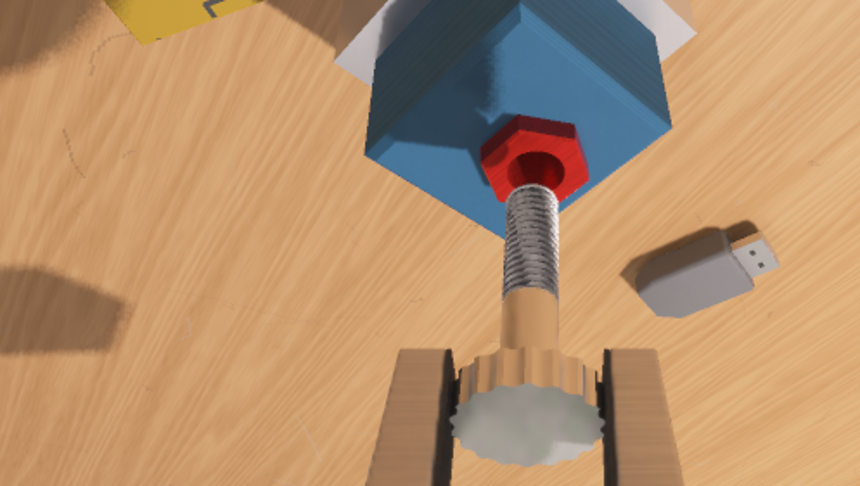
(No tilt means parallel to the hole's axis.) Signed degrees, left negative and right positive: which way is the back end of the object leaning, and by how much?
-3°

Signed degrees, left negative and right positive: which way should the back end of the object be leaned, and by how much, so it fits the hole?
+3°

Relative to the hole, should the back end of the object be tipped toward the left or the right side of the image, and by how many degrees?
Toward the right side, 3 degrees

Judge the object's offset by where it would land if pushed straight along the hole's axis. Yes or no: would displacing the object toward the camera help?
No

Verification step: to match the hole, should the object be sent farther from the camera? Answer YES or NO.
YES

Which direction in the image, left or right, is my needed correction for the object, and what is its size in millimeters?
Right, 1 mm

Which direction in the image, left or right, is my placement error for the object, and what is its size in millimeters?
Left, 1 mm

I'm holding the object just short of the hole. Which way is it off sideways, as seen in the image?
Left.

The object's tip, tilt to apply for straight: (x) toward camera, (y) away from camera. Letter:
x
